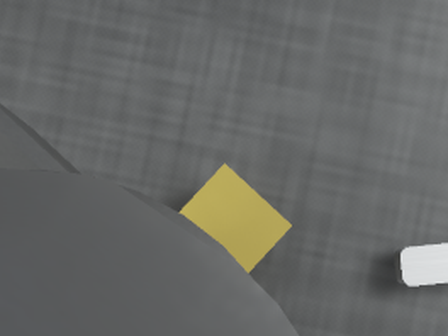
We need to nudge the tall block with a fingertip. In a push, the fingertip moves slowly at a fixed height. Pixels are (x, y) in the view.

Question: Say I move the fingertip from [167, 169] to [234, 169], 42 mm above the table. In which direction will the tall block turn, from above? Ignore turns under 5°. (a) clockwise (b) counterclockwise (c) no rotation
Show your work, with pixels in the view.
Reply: In the view, it goes mostly right.
The center of mass is at [223, 231].
The push's line passes above the center of mass.
Pushing right, above the center of mass, turns it clockwise.
Answer: a
